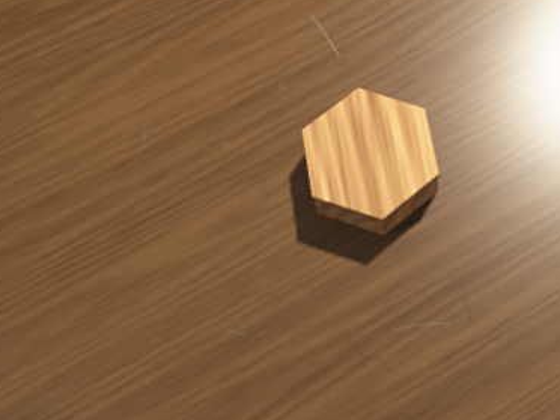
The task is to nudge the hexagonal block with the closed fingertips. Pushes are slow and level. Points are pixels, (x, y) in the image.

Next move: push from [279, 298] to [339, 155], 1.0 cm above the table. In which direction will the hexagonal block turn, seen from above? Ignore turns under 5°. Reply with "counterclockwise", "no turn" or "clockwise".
clockwise
